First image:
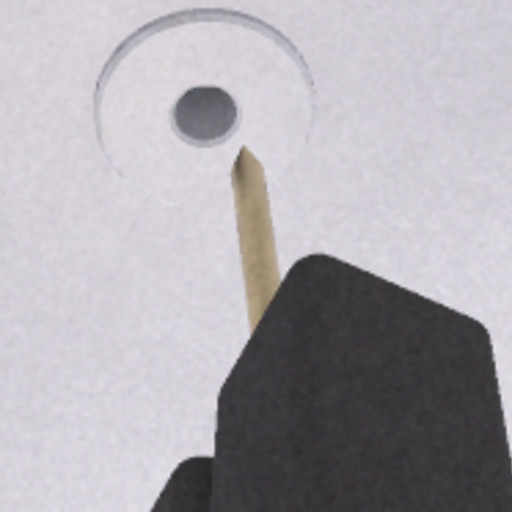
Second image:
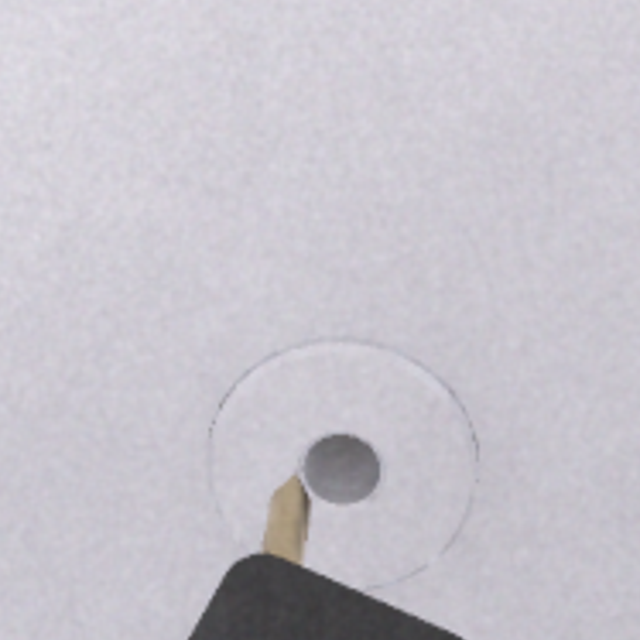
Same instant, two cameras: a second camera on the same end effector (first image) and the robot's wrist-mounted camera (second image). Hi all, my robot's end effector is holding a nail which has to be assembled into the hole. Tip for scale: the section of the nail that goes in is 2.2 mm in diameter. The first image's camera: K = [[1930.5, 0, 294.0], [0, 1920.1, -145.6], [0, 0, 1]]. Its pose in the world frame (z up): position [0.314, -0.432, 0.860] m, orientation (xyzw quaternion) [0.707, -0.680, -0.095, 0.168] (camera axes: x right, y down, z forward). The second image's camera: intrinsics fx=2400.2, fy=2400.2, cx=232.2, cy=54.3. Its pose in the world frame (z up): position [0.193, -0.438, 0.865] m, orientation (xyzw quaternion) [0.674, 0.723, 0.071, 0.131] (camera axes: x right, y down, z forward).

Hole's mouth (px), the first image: (205, 115)
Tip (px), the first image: (243, 147)
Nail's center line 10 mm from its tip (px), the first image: (255, 230)
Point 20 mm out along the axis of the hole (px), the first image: (223, 288)
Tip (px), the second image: (295, 476)
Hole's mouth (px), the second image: (341, 472)
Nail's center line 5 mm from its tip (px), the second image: (288, 520)
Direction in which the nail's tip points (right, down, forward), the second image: [0.09, -0.28, 0.96]
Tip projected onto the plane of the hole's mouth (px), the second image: (298, 454)
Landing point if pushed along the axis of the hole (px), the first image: (241, 127)

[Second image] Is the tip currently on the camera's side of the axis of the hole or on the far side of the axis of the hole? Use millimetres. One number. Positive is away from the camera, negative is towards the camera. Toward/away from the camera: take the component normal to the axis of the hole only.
-0.7

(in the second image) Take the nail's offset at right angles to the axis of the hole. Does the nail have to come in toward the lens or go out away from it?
out
